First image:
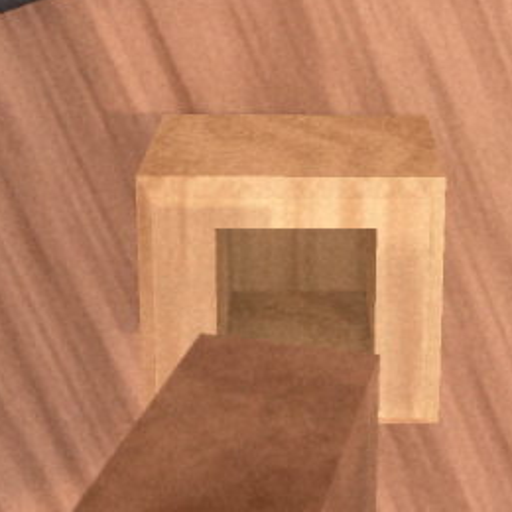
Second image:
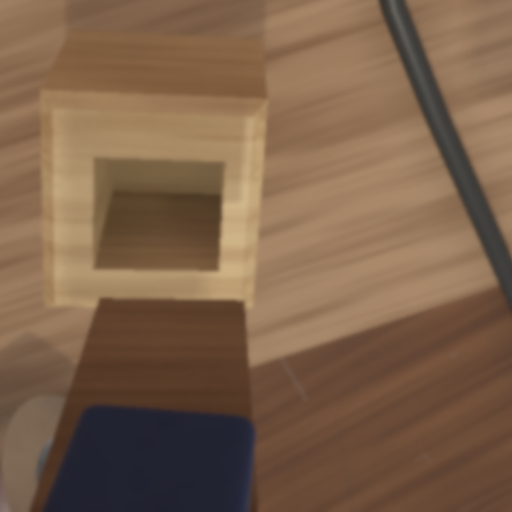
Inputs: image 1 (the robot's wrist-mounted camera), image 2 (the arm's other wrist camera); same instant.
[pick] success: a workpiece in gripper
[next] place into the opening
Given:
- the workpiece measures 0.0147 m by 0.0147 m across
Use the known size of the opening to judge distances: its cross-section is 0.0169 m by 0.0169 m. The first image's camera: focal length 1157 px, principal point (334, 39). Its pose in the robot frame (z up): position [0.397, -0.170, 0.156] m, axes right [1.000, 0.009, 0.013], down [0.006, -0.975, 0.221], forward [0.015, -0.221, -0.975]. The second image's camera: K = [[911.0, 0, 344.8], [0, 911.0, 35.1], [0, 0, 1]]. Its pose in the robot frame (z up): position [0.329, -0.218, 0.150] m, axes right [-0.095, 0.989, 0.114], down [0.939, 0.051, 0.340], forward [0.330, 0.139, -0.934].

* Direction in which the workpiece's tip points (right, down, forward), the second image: [-0.13, -0.11, 0.98]
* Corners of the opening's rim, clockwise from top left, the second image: (93, 157), (225, 161), (219, 271), (92, 269)
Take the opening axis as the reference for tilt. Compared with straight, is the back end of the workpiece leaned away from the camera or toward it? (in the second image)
Toward the camera
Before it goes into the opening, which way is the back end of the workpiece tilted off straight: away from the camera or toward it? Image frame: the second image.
The back end is tilted 13° toward the camera.
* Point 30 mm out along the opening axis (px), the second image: (135, 369)
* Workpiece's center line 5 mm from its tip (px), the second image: (166, 390)
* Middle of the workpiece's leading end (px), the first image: (288, 426)
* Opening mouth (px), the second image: (158, 216)
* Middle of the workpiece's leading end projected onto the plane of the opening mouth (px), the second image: (184, 216)
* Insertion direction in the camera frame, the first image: [-0.01, -0.22, 0.98]
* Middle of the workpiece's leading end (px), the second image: (169, 366)
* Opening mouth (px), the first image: (296, 303)
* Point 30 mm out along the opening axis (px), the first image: (288, 467)
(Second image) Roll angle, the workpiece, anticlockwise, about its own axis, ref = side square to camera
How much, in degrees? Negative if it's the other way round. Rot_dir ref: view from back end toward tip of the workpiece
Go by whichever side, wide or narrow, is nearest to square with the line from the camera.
3
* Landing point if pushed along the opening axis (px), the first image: (295, 273)
